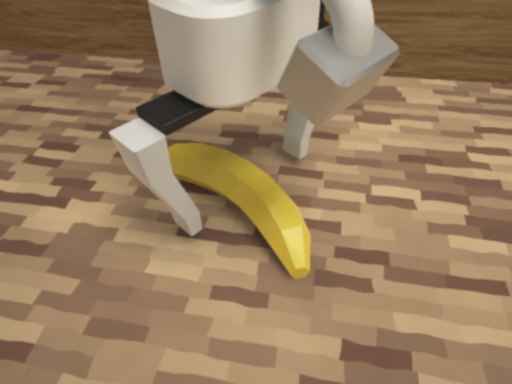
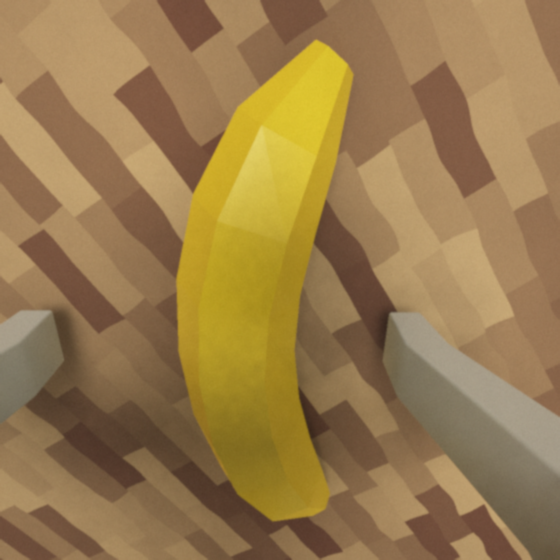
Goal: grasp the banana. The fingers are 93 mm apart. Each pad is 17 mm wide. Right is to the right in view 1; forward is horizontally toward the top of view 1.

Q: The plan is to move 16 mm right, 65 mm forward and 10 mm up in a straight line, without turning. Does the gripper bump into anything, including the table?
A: Yes.
